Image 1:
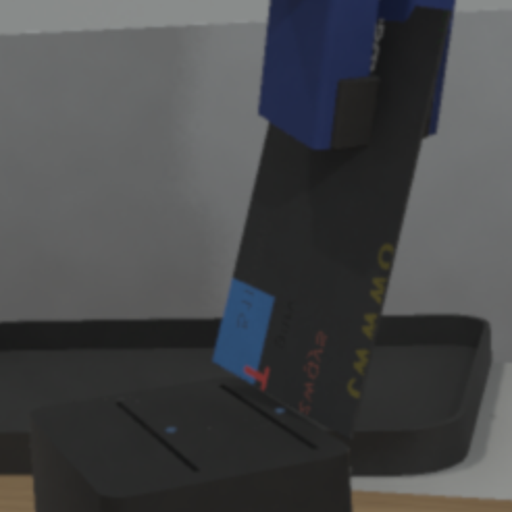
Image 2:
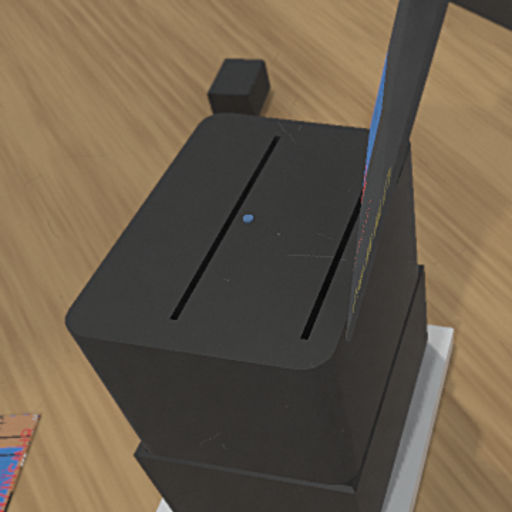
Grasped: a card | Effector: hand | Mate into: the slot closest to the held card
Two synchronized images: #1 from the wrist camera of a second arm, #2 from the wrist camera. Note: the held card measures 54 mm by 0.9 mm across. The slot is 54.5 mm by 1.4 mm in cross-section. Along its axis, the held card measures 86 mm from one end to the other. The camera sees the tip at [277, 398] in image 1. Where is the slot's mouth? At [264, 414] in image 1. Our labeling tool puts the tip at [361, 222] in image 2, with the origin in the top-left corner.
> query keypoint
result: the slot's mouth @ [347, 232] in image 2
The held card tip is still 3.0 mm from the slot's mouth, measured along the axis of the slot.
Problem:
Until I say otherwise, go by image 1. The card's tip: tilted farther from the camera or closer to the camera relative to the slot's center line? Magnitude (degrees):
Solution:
3 deg closer
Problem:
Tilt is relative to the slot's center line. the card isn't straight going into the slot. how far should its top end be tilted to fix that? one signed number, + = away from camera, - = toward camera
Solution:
-3°
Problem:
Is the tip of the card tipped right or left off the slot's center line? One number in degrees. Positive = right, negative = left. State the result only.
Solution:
-16
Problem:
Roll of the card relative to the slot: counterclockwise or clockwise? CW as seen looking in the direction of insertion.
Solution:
Counterclockwise
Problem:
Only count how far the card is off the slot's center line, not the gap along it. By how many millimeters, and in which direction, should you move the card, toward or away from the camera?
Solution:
1 mm toward the camera
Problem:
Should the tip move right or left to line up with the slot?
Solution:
Left
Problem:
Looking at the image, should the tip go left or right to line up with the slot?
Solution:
Left
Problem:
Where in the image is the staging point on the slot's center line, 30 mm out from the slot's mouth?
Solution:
[256, 272]
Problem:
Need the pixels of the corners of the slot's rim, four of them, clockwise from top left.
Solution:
[219, 386], [225, 385], [317, 446], [310, 448]
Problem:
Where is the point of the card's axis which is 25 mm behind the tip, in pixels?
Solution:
[304, 281]
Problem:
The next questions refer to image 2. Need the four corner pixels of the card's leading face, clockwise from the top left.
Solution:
[369, 131], [373, 132], [351, 335], [345, 334]
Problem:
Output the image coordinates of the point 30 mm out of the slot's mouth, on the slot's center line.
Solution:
[326, 93]
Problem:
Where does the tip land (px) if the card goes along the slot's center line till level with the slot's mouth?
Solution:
[362, 234]
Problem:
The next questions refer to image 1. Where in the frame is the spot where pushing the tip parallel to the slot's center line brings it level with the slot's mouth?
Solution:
[278, 412]
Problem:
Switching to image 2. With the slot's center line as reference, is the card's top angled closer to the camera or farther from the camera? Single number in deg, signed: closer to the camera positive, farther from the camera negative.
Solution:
9
